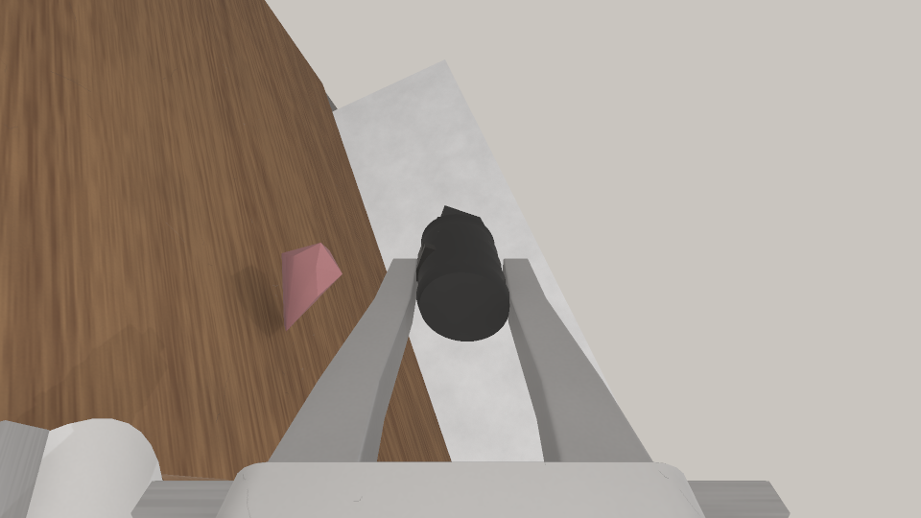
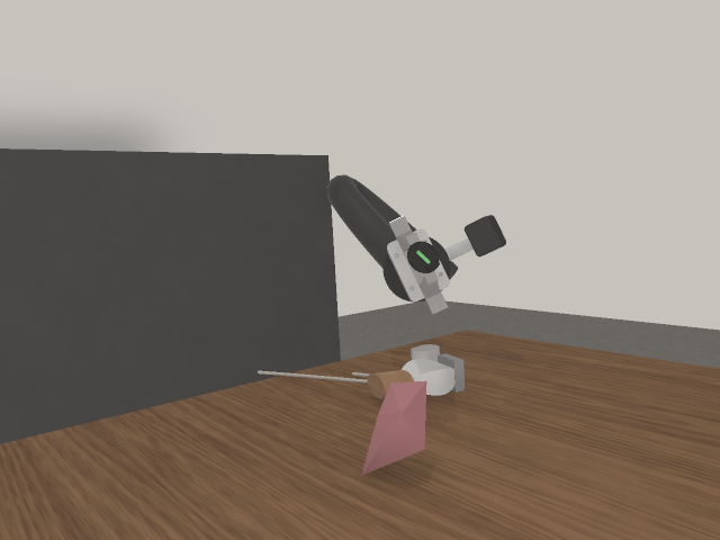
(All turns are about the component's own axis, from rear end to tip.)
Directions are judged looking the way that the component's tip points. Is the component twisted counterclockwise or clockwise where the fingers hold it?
Clockwise
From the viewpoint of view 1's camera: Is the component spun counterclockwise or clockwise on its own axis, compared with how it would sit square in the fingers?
Clockwise
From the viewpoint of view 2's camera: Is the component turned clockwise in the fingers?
No
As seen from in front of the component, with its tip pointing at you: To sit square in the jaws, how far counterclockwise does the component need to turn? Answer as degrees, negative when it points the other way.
-20
